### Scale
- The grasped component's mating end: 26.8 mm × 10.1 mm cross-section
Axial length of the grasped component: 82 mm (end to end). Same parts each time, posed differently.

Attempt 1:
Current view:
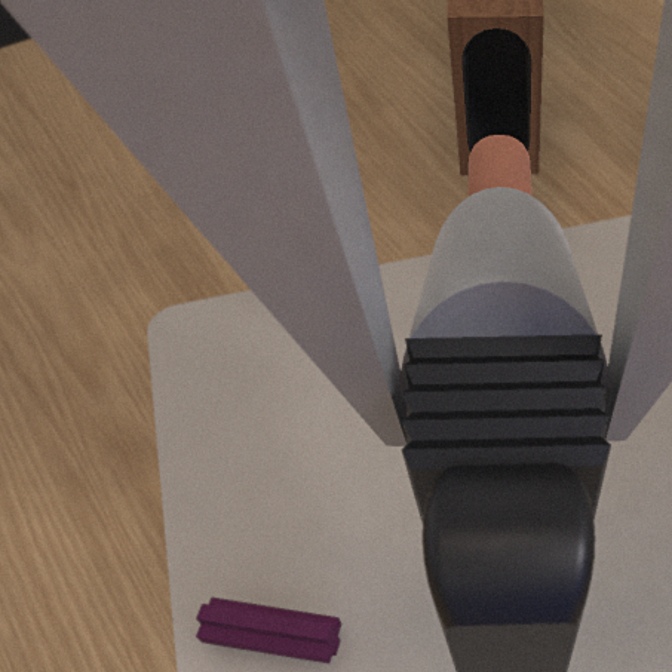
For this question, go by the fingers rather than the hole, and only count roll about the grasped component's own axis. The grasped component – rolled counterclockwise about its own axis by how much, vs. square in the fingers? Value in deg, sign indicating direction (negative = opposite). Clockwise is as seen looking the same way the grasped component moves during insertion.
0
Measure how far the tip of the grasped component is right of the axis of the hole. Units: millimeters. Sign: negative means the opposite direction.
0
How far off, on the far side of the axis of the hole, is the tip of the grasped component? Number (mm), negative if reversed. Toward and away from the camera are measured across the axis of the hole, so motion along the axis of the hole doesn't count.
0
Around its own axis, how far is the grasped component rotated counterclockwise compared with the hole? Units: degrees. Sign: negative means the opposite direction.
0
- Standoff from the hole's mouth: 22 mm

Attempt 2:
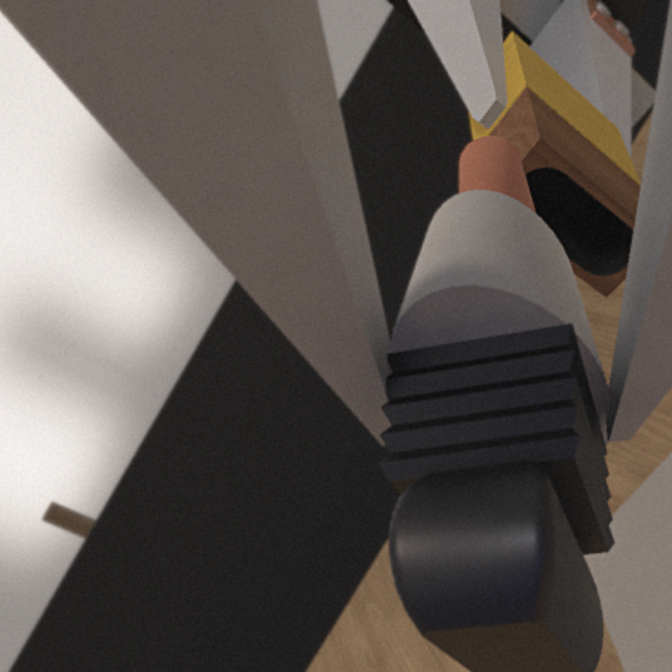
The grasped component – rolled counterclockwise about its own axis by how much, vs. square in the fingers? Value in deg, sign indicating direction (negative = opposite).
13
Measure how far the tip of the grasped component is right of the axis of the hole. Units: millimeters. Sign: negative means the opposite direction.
-12
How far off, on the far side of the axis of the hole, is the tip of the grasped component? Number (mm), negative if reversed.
-13
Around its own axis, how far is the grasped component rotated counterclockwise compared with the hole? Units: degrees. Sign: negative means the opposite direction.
-36
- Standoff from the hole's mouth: 7 mm

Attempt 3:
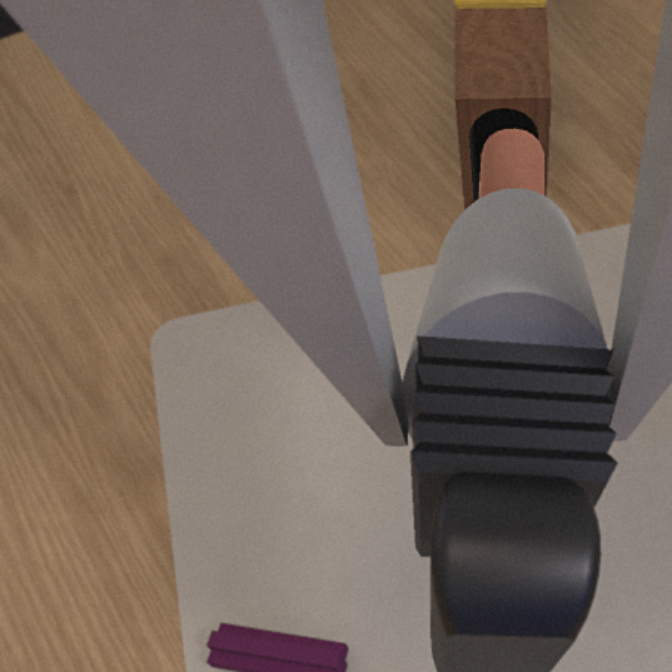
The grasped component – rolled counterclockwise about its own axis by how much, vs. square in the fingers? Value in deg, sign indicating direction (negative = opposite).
-6
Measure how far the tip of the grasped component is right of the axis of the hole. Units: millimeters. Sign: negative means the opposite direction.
1
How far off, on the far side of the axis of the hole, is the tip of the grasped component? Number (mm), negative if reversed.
-8
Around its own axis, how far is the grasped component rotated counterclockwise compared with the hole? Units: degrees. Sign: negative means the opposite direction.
-6
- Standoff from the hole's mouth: 11 mm

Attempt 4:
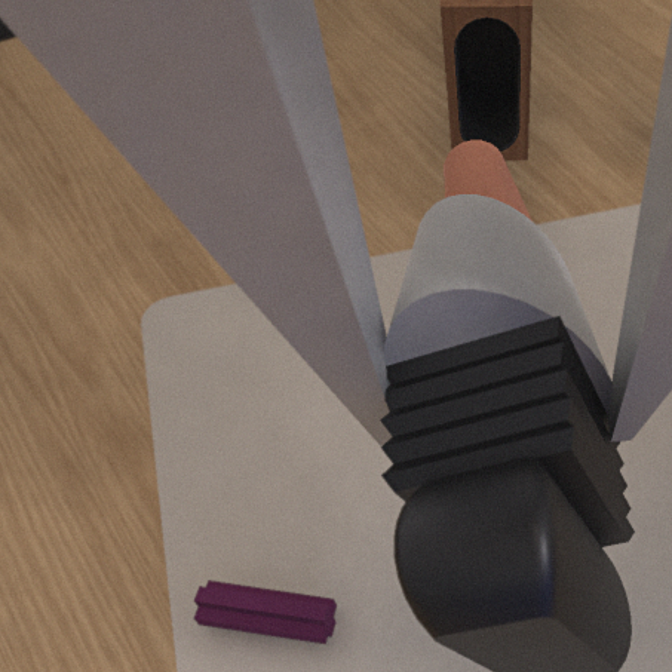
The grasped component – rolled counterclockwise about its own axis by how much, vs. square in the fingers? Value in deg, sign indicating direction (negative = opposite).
19
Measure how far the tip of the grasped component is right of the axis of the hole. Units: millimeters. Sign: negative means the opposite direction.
0
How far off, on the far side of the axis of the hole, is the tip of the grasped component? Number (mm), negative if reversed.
-3
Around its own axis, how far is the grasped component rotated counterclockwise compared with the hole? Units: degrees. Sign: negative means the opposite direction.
20
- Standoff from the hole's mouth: 30 mm
